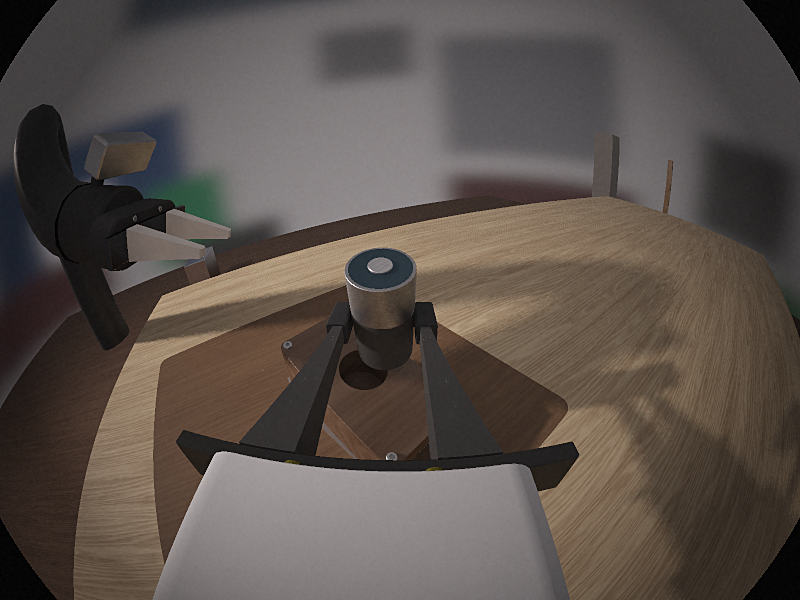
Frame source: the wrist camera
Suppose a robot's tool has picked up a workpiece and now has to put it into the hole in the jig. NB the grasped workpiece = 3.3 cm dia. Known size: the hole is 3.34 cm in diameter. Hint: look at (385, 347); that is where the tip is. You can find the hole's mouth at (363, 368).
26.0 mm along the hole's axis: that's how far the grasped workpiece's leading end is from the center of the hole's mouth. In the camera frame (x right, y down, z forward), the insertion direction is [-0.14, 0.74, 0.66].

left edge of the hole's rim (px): (339, 365)
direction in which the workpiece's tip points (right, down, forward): [0.00, 0.72, 0.69]
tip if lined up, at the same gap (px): (365, 344)
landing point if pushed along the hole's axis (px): (381, 371)
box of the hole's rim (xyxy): [338, 349, 387, 390]
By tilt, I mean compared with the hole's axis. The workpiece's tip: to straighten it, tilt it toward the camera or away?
Toward, by 2.8°.
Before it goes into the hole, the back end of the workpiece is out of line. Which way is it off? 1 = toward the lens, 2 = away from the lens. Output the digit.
1
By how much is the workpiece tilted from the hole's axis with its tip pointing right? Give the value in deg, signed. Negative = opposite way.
+7.7
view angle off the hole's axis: 34.2 degrees
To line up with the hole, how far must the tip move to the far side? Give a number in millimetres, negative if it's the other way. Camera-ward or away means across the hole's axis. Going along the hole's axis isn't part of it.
0
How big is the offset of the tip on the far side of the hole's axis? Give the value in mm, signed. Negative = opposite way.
0
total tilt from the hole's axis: 8.2 degrees
